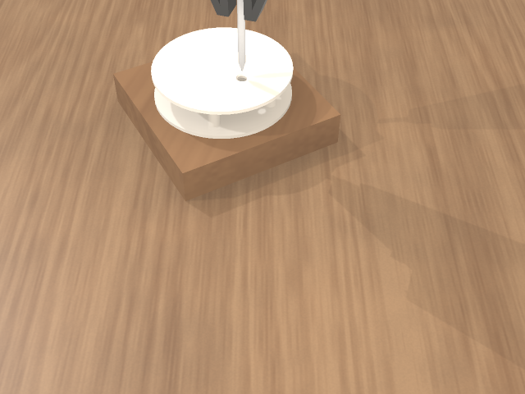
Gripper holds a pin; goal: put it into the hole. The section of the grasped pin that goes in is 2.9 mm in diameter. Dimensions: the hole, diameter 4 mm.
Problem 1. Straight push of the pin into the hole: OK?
Yes. It's lined up and straight, so guide it straight in.
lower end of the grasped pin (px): [242, 70]
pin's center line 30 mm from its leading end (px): [240, 5]
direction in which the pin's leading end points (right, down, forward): [-0.01, 0.69, 0.72]
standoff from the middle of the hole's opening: 3.4 mm
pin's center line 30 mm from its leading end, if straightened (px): [240, 5]
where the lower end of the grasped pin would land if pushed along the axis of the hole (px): [242, 77]
